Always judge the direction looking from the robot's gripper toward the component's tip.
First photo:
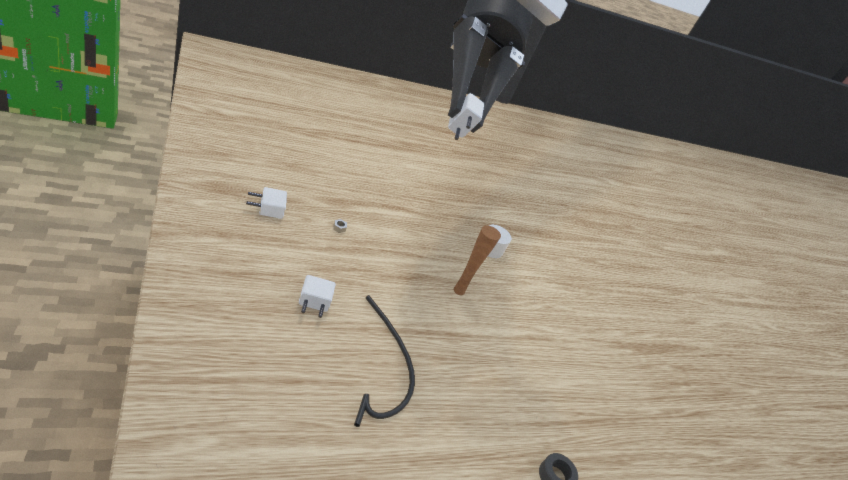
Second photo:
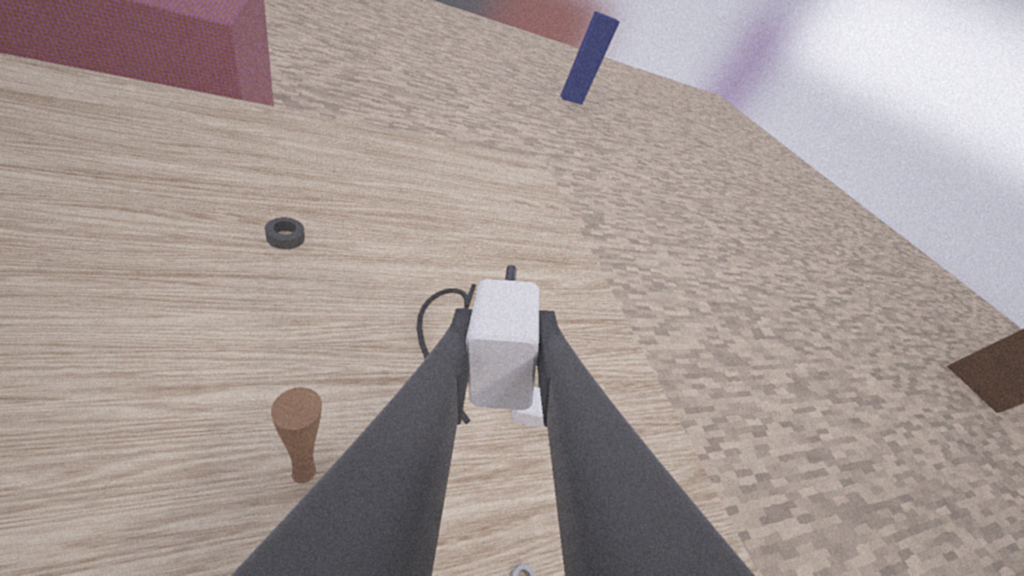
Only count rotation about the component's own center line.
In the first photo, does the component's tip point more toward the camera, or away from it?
Toward

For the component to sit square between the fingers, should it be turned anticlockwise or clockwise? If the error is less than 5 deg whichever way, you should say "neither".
neither
